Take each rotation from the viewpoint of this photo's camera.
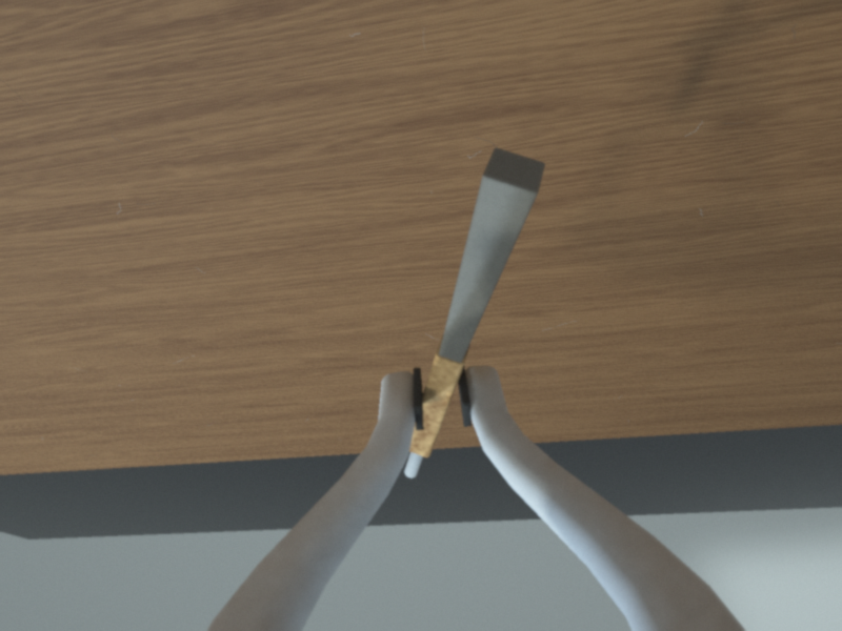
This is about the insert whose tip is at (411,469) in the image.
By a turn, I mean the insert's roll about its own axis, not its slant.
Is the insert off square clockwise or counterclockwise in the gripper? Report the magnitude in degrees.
18 deg clockwise

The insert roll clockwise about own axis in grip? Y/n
Yes
